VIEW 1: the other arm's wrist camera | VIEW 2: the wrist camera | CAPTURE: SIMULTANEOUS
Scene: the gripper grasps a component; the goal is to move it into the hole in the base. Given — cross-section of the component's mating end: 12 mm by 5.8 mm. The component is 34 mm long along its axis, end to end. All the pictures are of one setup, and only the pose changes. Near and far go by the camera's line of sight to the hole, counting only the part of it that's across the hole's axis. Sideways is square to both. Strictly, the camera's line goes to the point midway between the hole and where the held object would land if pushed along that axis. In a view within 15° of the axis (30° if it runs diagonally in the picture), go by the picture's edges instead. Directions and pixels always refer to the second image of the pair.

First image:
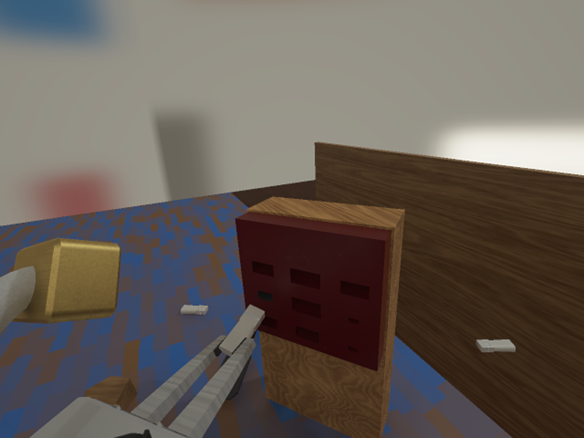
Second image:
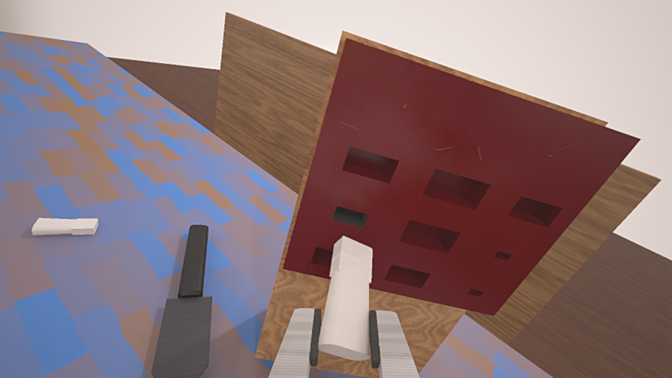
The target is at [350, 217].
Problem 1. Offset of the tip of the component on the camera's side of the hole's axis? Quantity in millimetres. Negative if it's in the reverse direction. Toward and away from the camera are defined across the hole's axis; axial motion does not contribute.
-3.5

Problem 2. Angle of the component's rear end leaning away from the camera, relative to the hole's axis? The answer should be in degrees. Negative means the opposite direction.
16

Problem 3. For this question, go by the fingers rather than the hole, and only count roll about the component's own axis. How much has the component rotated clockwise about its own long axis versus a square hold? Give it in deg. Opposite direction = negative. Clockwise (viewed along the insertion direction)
30

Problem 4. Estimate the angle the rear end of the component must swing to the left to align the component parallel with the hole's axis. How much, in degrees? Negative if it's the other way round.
-7

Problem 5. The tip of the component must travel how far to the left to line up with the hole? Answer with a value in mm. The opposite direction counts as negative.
0.5

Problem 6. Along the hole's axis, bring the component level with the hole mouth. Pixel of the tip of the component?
[352, 224]

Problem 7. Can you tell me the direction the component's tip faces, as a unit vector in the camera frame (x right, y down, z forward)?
[0.11, -0.70, 0.71]

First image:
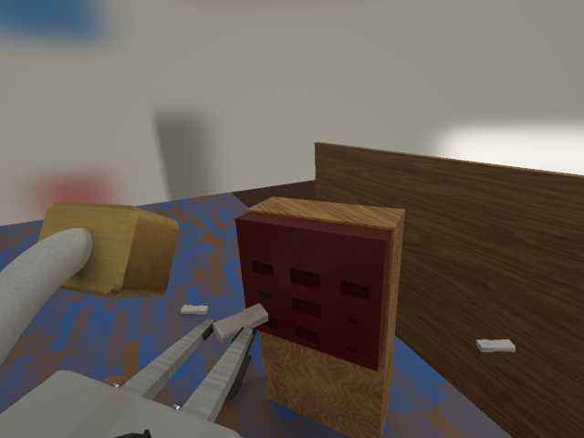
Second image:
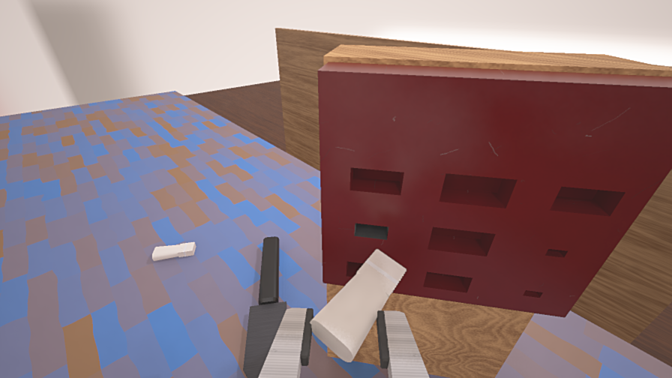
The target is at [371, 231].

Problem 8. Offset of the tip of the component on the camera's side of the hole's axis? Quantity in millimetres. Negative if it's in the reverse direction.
-2.6

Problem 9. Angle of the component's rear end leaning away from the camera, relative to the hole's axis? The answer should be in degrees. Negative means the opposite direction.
-1

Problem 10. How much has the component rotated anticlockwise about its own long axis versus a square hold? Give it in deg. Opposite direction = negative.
-13

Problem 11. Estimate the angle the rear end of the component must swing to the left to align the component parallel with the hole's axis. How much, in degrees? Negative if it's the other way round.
-26

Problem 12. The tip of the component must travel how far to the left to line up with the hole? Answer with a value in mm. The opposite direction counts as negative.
7.2

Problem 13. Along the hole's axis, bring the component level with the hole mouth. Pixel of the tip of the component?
[389, 238]

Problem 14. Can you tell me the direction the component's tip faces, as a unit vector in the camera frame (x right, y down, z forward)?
[0.58, -0.43, 0.69]

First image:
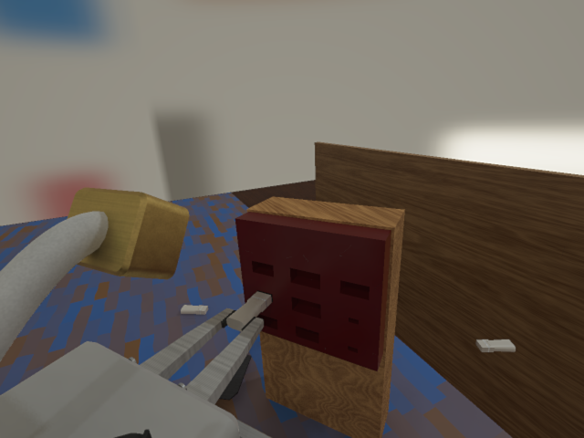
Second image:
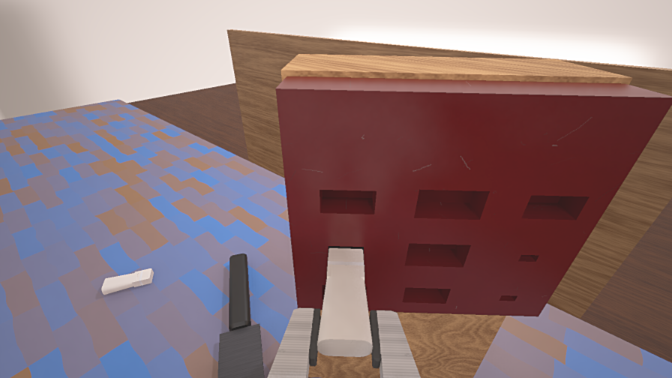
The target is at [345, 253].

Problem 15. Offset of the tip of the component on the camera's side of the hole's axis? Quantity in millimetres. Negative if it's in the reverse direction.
0.0

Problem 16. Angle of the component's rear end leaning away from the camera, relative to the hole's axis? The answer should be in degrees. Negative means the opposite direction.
0

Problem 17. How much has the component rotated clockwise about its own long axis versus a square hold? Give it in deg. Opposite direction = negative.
0

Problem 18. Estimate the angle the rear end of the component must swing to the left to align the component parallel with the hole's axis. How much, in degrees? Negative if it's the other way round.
0

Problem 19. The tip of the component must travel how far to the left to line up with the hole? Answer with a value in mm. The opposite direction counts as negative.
0.0

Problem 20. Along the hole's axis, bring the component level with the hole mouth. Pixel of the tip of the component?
[345, 253]

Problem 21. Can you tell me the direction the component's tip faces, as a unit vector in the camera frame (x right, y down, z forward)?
[0.02, -0.53, 0.85]

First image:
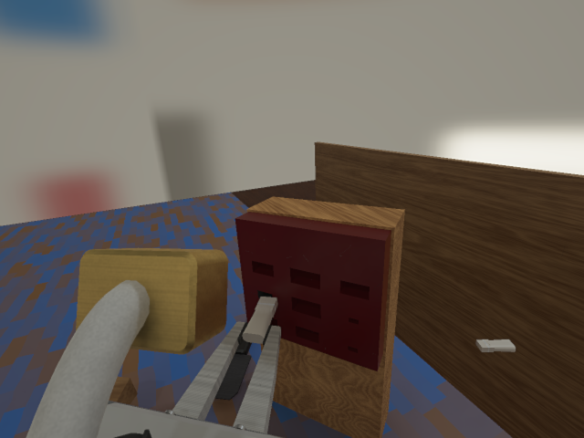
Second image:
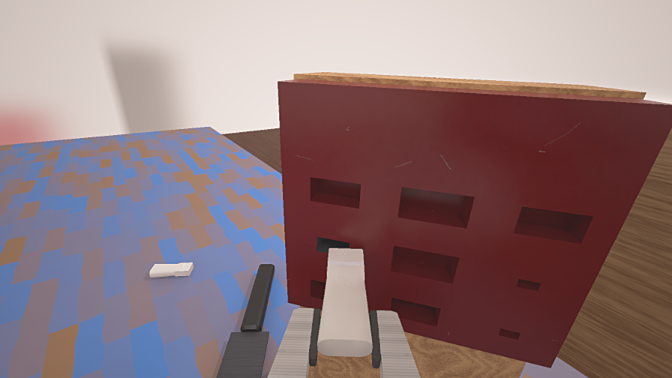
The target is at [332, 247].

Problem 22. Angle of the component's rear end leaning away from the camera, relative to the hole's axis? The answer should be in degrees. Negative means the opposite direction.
4

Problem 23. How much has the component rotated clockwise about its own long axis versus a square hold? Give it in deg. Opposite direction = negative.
0

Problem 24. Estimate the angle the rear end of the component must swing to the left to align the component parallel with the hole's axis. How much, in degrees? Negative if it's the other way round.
16

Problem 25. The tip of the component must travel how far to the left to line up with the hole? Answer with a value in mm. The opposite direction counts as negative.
5.4

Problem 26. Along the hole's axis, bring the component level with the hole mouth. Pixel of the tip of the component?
[347, 249]

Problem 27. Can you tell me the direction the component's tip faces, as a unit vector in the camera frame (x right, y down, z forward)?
[0.02, -0.53, 0.85]

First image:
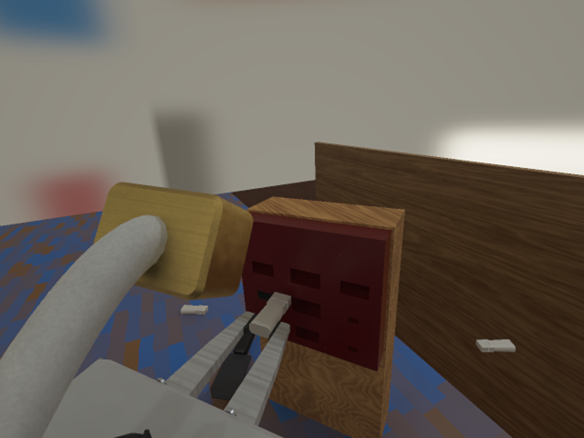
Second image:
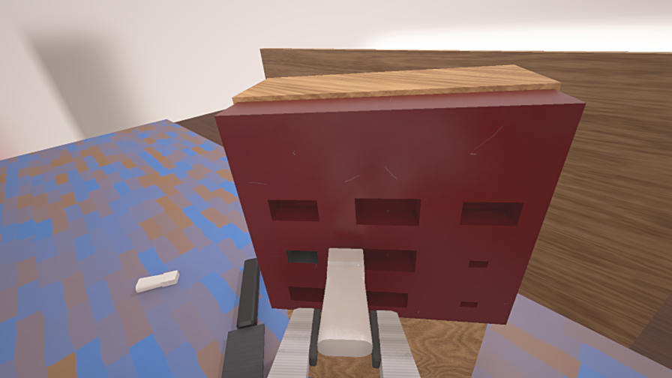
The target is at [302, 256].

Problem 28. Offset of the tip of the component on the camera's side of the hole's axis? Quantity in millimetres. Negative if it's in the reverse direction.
11.8

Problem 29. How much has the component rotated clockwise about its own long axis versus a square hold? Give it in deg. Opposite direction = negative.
0

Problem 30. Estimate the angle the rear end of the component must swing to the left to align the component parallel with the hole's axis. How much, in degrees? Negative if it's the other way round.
6

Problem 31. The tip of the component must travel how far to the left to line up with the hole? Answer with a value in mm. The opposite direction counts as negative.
15.6

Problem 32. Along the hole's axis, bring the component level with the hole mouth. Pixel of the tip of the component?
[347, 245]

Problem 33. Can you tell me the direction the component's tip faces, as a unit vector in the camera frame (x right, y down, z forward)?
[0.02, -0.53, 0.85]
